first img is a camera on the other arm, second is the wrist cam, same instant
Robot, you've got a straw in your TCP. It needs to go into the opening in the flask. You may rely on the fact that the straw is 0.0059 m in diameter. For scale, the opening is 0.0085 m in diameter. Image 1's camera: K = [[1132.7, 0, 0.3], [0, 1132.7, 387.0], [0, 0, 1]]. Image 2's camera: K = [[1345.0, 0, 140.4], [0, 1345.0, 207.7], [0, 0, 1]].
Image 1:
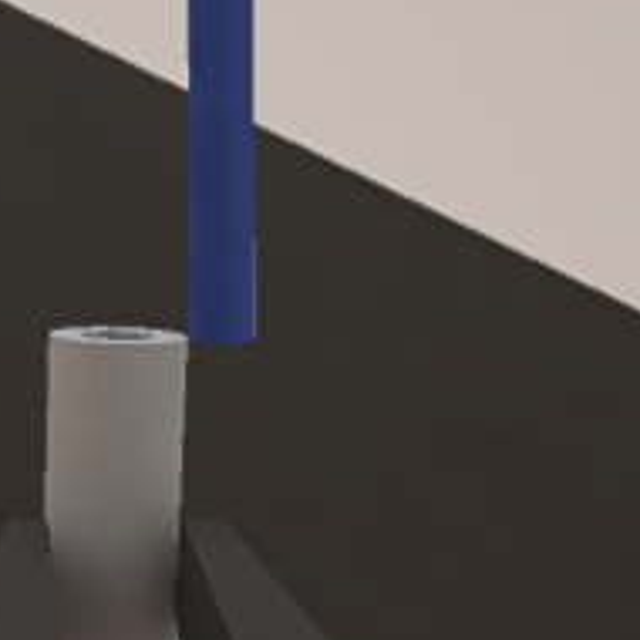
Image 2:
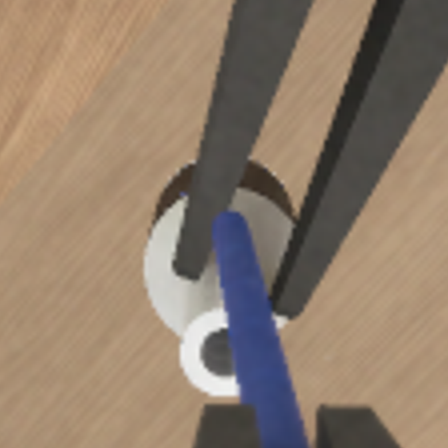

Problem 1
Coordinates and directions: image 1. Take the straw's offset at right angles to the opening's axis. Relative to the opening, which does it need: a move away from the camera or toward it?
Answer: away
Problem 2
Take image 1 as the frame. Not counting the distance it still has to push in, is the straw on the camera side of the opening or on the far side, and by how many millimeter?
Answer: On the camera side, 18.8 mm.
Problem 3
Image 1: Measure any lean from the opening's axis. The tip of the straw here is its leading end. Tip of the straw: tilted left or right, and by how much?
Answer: Right by 3°
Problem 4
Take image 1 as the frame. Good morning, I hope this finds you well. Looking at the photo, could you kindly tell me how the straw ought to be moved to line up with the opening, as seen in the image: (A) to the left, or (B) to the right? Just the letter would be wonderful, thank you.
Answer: A
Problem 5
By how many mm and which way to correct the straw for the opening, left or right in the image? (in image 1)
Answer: 10.5 mm left
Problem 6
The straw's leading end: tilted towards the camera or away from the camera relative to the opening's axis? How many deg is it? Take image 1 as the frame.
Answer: 0°
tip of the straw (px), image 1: (222, 339)
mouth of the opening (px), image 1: (118, 335)
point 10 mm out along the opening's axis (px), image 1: (121, 244)
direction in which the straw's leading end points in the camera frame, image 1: [0.04, 0.99, 0.15]
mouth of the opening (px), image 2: (225, 353)
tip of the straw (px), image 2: (229, 228)
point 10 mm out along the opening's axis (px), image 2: (226, 372)
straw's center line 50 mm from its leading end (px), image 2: (251, 326)
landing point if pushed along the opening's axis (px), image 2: (229, 225)
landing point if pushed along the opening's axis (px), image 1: (221, 362)
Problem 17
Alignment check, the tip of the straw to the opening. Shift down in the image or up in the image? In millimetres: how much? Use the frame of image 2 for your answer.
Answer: down, 21.5 mm
